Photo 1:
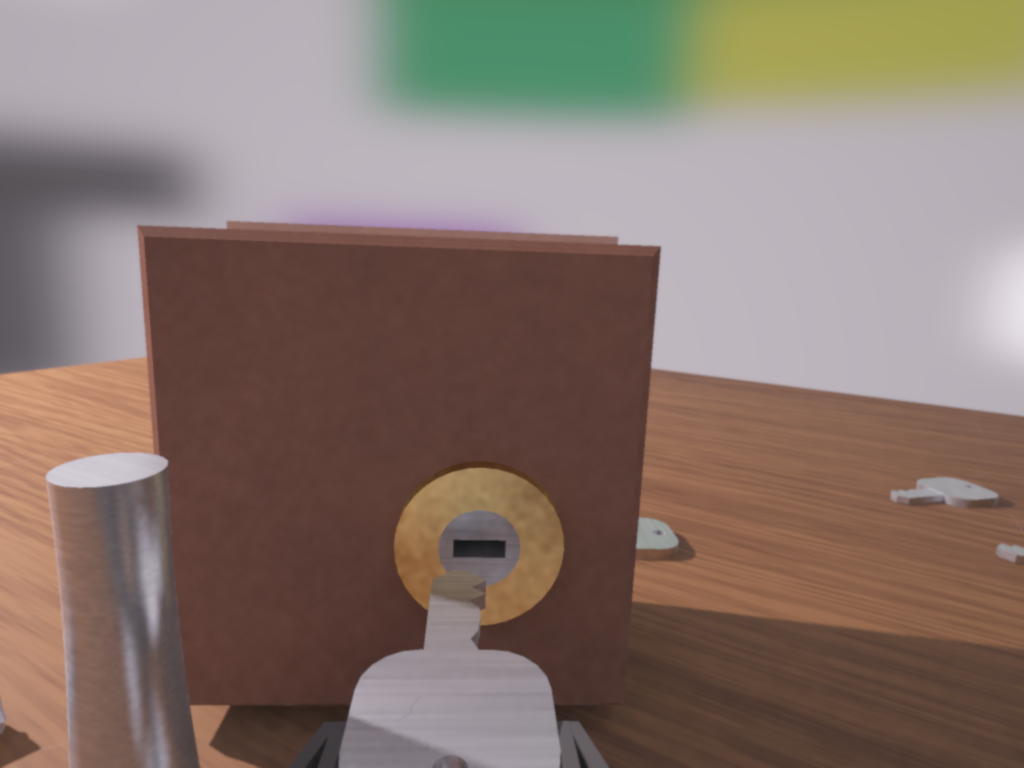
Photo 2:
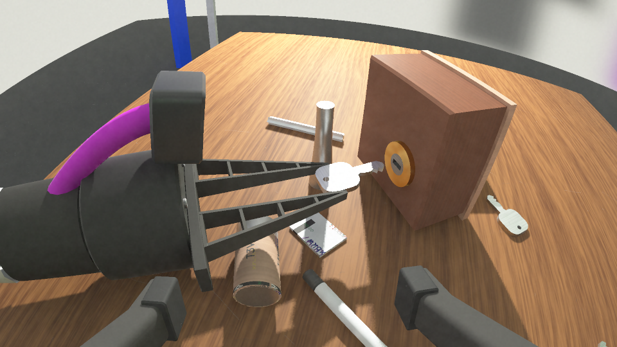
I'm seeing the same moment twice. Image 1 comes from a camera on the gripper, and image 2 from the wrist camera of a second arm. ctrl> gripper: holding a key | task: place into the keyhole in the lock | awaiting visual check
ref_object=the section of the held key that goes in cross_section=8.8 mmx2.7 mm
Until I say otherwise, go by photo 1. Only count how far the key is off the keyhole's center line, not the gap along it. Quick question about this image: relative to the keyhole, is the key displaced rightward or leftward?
It's displaced leftward.

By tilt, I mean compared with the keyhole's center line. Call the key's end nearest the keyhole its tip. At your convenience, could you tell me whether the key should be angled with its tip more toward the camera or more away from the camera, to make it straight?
Away

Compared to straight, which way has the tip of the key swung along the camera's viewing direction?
Toward the camera

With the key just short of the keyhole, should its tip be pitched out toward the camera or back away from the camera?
Back away from the camera

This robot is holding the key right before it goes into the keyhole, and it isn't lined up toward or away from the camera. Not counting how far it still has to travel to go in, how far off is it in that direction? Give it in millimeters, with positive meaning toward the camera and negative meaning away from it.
-1.0 mm

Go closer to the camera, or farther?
Closer.
